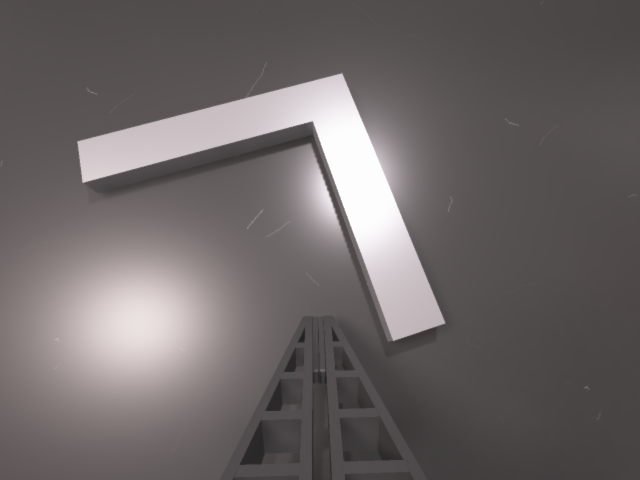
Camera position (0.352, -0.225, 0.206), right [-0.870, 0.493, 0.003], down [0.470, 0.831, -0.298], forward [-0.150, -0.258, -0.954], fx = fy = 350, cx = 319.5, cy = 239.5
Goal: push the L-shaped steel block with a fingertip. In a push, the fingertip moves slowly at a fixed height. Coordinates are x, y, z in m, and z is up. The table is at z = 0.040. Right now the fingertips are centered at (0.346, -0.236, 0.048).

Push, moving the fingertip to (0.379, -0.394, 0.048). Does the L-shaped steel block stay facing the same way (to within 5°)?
No

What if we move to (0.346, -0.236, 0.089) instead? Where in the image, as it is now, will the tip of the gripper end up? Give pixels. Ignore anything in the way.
(318, 312)
